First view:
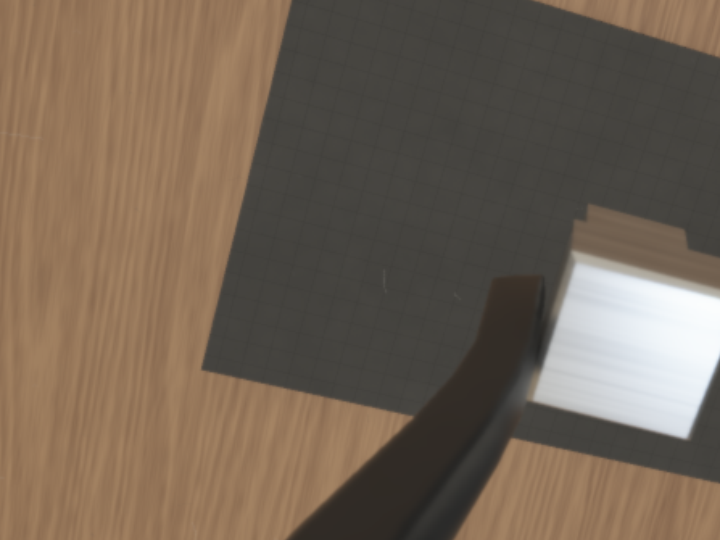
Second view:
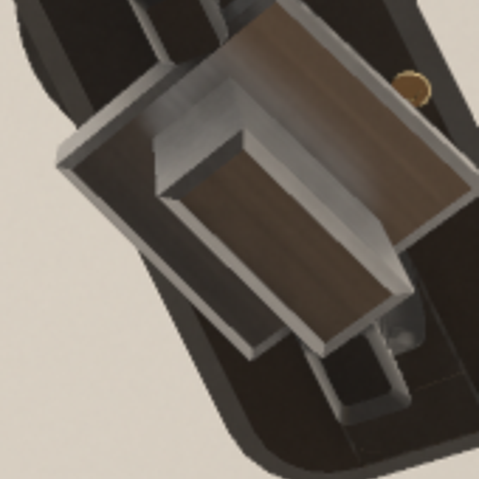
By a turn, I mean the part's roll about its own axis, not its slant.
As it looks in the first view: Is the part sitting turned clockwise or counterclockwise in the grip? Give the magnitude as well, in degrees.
18° clockwise
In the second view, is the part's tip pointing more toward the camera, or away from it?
Toward
